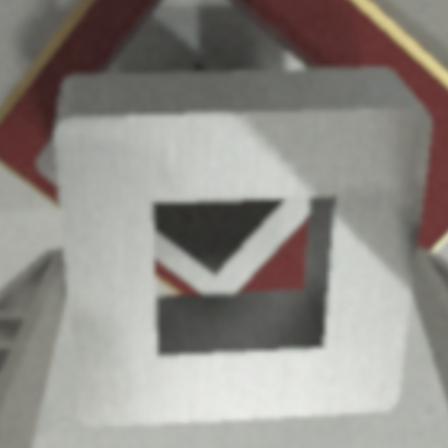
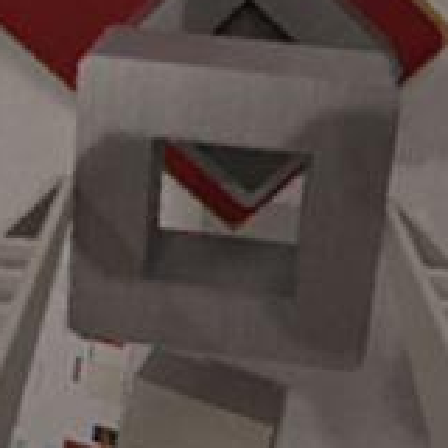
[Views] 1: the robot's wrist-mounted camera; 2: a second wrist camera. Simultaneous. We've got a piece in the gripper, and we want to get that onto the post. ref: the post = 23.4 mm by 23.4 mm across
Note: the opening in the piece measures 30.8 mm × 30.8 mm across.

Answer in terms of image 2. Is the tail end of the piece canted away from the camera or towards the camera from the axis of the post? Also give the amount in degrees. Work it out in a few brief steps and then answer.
Leading end at (233, 171)
20 mm back along its center line: (225, 214)
If it were straight, that would be at (233, 221)
The difference has a component of 6.8 px towards the camera
At about 4.43 px/mm, that's 6.8 / 4.43 = 1.5 mm
Its tail end leans asin(1.5 / 20) = 4° that way, so its leading end points away from the camera
Answer: towards, 4°
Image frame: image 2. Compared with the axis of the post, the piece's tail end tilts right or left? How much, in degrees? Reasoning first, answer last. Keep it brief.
Leading end at (233, 171)
20 mm back along its center line: (225, 214)
If it were straight, that would be at (233, 221)
The difference has a component of 7.0 px left
At about 5.07 px/mm, that's 7.0 / 5.07 = 1.4 mm
Its tail end leans asin(1.4 / 20) = 4° that way, so its leading end points right
Answer: left, 4°
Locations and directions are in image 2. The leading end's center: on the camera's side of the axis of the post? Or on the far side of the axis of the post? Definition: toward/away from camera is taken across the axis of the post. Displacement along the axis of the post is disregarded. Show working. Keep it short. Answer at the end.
Image 2: leading end at (233, 171), post at (250, 132)
Image 1: leading end at (229, 223), post at (208, 205)
Let g be the gap along the axis, d the offset away from image 2's camera, and s the offset to the right in image 2
s ≈ -4.1 mm
In image 2 it looks 8.3 mm out along the axis: 0.44 g + 0.9 d + 0.02 s = 8.3
In image 1 it looks 3.7 mm out along the axis: 0.36 g - 0.93 d + 0.07 s = 3.7
Solving: g = 15.5 mm, d = 1.7 mm
Answer: far side
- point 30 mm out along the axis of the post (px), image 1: (210, 265)
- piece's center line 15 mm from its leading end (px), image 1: (238, 260)
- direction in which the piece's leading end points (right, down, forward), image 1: [-0.09, -0.49, 0.87]
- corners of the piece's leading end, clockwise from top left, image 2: (103, 23), (391, 53), (356, 311), (90, 278)
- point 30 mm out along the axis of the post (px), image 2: (253, 198)
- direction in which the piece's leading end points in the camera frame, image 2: [0.10, -0.25, 0.96]
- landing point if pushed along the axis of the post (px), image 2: (233, 139)
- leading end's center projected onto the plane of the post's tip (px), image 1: (227, 195)
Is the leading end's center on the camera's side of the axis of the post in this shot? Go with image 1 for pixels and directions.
yes
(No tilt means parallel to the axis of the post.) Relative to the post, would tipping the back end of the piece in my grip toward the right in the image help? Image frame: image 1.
No
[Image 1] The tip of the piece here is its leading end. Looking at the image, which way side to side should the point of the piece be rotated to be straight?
Right
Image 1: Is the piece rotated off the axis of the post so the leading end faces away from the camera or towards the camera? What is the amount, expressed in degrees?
towards, 4°
